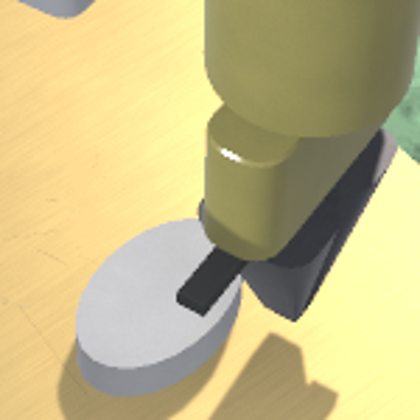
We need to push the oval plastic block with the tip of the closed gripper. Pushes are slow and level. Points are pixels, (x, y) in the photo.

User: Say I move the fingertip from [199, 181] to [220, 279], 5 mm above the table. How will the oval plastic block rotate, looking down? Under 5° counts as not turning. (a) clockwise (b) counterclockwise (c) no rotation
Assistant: a

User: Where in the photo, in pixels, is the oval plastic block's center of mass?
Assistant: [160, 305]
